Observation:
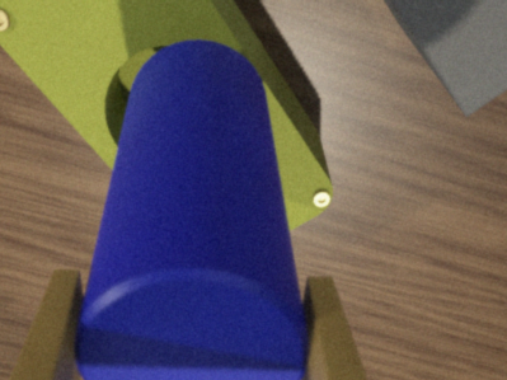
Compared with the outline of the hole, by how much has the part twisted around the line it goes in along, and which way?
Clockwise, 38°.

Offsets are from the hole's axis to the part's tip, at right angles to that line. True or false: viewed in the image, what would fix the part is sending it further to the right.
False

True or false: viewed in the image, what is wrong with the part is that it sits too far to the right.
True

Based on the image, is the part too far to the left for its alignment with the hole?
No

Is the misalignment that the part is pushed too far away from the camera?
No

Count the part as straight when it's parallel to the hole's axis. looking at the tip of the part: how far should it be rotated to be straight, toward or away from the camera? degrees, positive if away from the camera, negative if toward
+2°

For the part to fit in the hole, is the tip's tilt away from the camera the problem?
No

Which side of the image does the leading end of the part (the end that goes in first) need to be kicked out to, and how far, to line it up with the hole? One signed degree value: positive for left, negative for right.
-3°

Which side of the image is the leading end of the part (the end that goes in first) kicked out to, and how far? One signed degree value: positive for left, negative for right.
3°

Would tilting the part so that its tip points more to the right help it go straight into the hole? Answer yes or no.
yes
